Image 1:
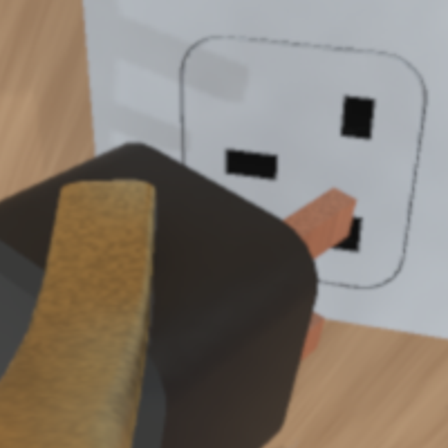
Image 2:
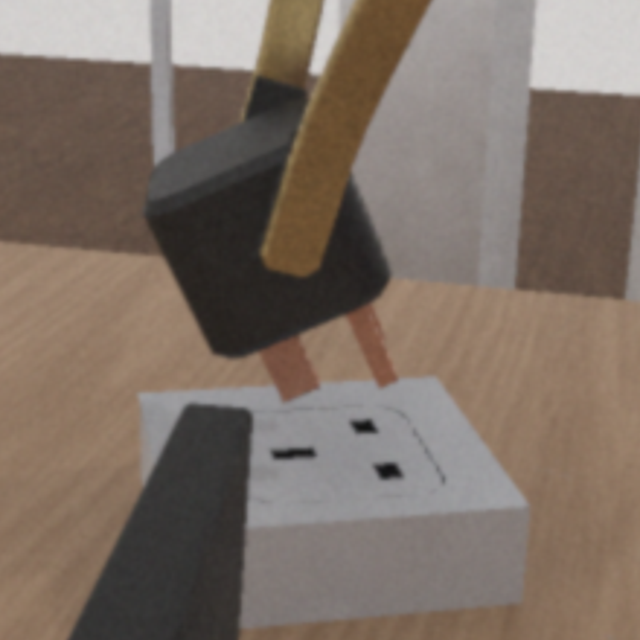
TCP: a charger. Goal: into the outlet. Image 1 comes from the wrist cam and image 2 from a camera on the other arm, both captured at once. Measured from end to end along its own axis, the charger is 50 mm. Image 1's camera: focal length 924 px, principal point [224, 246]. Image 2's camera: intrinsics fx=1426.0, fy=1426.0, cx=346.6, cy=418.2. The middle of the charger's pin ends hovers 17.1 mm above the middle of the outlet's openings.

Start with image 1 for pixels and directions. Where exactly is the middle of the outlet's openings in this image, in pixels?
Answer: [295, 170]

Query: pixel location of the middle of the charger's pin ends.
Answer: [276, 241]

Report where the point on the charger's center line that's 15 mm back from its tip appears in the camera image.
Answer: [215, 282]

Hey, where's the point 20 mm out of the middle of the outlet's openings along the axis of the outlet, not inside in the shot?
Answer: [269, 235]

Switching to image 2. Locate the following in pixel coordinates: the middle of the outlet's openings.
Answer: [330, 451]

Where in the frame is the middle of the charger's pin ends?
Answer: [337, 377]

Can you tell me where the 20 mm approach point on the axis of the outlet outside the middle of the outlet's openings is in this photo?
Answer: [332, 358]

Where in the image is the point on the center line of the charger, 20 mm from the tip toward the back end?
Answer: [296, 289]

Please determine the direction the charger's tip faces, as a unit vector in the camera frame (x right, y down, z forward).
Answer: [0.39, 0.83, 0.39]

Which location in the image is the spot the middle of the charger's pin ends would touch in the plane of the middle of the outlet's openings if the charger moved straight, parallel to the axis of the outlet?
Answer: [335, 457]

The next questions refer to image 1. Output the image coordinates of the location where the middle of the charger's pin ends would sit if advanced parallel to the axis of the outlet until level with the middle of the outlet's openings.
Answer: [296, 186]

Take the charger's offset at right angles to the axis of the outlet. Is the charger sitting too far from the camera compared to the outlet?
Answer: Yes

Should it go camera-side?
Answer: Yes.

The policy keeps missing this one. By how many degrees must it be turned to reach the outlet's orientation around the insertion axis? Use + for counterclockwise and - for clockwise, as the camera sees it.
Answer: 8°

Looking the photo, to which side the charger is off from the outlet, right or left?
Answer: Right

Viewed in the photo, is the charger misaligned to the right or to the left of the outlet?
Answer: Right

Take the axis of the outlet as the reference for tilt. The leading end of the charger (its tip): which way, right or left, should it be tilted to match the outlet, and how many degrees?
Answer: Left, 24°

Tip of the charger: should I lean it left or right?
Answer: Left.
